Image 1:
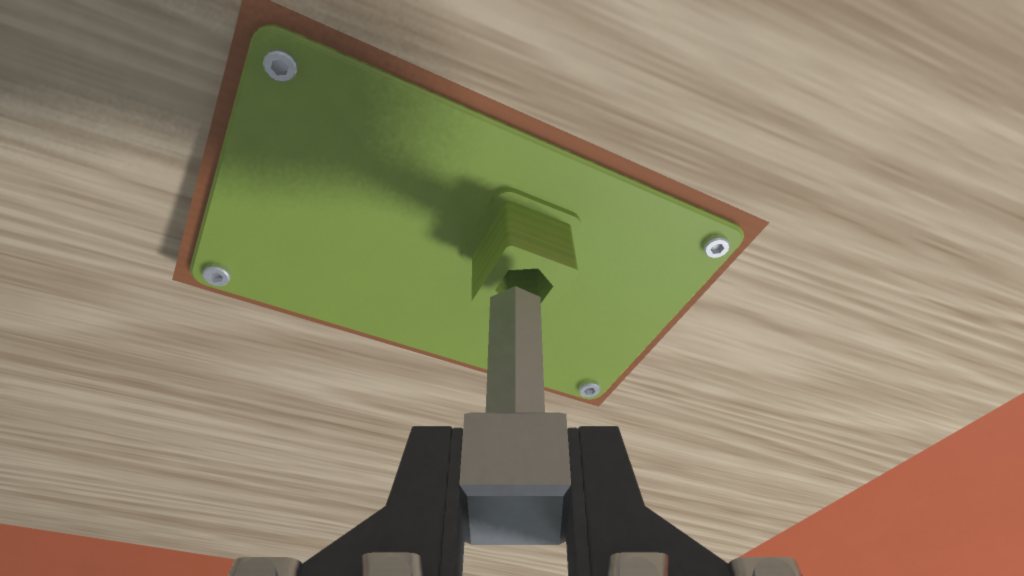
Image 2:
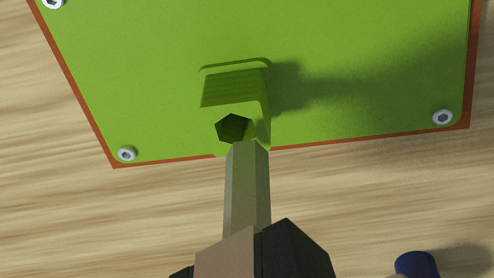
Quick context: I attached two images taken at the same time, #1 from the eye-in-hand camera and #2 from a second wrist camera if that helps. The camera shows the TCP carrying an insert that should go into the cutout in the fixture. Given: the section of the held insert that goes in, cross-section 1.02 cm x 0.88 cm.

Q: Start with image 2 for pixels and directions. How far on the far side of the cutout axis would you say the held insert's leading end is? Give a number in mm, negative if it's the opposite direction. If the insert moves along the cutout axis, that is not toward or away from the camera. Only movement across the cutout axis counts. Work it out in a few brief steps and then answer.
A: Image 2: leading end at (247, 153), cutout at (235, 130)
Image 1: leading end at (515, 305), cutout at (524, 288)
Let g be the gap along the axis, d the offset away from image 2's camera, and s the offset to the right in image 2
s ≈ 3.3 mm
In image 2 it looks 5.2 mm out along the axis: 0.66 g + 0.76 d - 0.01 s = 5.2
In image 1 it looks 3.0 mm out along the axis: 0.68 g - 0.51 d - 0.53 s = 3.0
Solving: g = 7.4 mm, d = 0.5 mm
Final answer: 0.5
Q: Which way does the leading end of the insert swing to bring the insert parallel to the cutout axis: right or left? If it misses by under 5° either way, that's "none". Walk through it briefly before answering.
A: Leading end at (247, 153)
30 mm back along its center line: (247, 257)
If it were straight, that would be at (239, 257)
The difference has a component of 7.4 px right
At about 5.1 px/mm, that's 7.4 / 5.1 = 1.5 mm
Its back end leans asin(1.5 / 30) = 3° that way, so its leading end points left
Final answer: none
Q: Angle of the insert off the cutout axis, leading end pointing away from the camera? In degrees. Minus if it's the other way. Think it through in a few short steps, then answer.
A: If it were straight, the insert would be seen about 43° from end-on
It's seen about 43° from end-on
Its back end leans 43 - 43 = 0°
Final answer: 0
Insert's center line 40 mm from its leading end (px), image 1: (515, 505)
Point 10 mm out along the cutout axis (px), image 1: (527, 326)
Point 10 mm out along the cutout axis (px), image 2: (232, 158)
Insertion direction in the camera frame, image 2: [0.05, -0.66, 0.75]
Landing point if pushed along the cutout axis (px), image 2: (248, 133)
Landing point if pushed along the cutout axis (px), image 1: (513, 278)
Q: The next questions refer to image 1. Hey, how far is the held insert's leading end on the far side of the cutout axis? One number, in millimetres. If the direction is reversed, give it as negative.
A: -2.7
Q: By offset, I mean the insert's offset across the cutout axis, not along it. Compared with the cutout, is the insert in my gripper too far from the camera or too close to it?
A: It's too close to the camera.
